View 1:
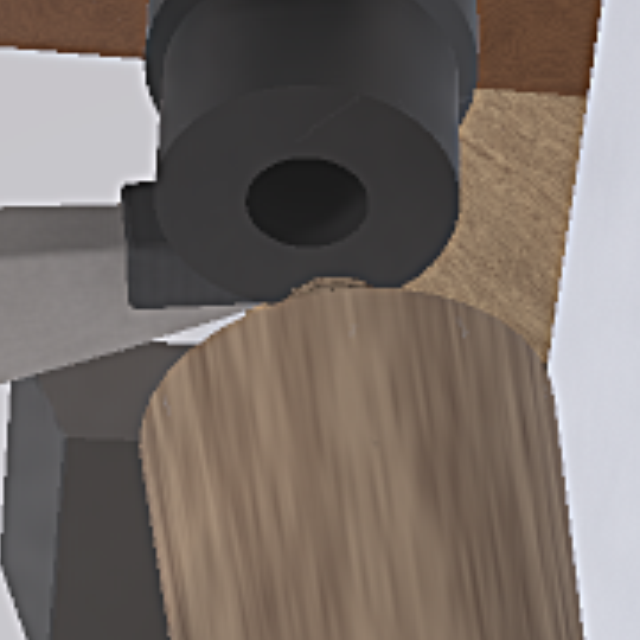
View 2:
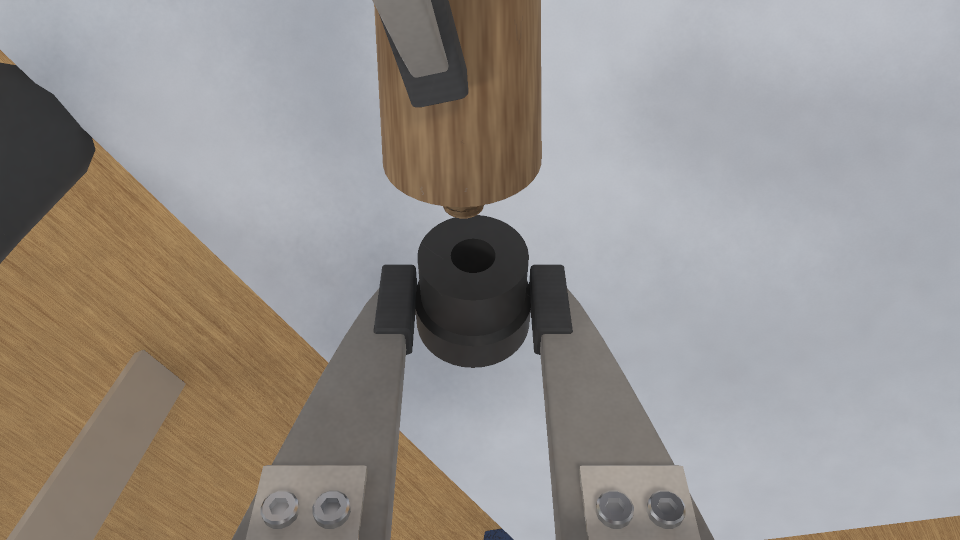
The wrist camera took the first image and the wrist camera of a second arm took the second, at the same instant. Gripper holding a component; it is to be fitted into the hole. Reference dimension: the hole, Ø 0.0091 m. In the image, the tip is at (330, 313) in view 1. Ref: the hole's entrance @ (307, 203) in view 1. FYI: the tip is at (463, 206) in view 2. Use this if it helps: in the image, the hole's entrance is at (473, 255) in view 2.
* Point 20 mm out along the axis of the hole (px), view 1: (301, 411)
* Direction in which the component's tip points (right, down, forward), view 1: [-0.10, -0.85, 0.52]
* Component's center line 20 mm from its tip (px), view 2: (461, 115)
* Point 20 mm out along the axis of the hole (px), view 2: (473, 184)
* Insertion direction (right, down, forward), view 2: [0.00, 0.63, 0.78]
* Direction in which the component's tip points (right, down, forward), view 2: [0.01, 0.72, 0.70]
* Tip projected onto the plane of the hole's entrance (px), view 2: (464, 248)
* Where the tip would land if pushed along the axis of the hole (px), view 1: (333, 186)
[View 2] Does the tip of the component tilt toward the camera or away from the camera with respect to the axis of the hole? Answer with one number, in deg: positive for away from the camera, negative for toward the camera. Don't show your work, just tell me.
-7
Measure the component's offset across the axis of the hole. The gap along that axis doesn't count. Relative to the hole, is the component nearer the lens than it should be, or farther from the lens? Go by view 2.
Farther
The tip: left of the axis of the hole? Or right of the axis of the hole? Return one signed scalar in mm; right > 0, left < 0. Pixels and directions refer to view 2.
-1.8
